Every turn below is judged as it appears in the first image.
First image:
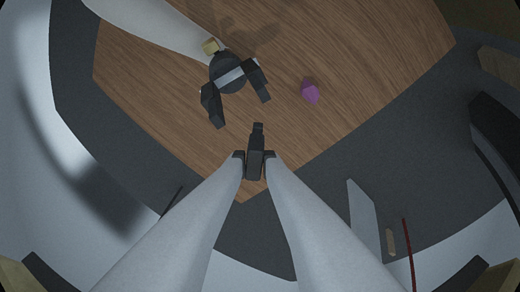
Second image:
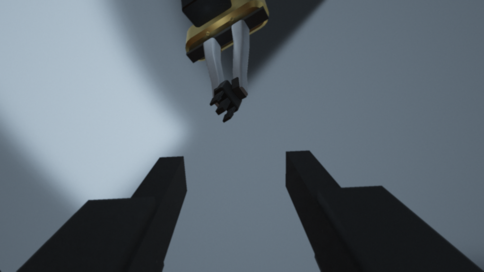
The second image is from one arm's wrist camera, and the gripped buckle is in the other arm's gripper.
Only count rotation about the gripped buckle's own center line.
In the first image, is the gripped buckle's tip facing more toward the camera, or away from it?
Away
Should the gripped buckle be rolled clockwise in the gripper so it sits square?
No
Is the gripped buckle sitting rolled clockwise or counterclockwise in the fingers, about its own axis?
Clockwise
